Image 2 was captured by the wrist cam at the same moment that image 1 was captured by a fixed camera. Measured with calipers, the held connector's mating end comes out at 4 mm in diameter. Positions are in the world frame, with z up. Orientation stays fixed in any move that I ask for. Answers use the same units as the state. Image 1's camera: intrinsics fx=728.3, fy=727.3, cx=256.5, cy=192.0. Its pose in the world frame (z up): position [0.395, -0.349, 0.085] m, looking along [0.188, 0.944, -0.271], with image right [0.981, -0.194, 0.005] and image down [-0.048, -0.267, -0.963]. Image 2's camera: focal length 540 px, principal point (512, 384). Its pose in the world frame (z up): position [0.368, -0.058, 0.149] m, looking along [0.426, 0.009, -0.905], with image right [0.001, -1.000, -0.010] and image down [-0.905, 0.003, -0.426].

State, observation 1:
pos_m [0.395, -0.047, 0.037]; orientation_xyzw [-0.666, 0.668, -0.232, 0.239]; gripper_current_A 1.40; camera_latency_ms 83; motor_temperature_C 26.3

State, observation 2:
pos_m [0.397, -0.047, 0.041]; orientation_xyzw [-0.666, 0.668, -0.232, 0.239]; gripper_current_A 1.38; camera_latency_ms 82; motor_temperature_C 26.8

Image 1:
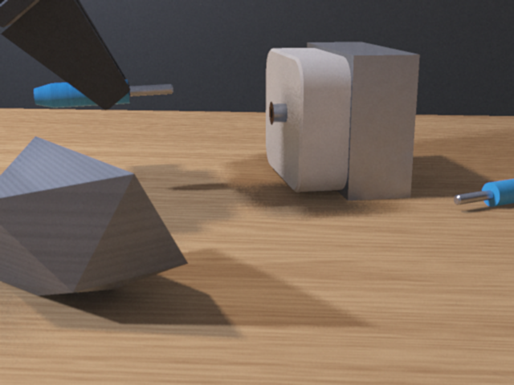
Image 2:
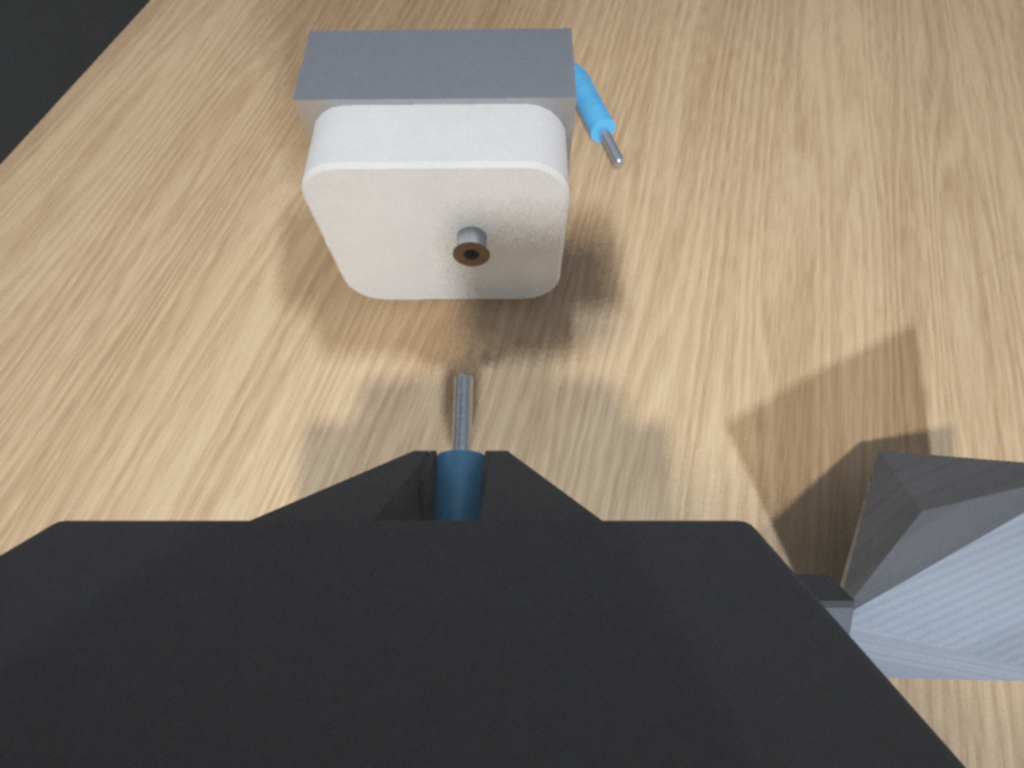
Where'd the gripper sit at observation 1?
[0.395, -0.047, 0.037]

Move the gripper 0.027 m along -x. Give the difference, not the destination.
[-0.027, 0.000, 0.000]

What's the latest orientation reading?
[-0.666, 0.668, -0.232, 0.239]

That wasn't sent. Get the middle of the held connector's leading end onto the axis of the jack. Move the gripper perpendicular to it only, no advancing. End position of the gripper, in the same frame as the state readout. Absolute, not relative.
[0.397, -0.046, 0.030]
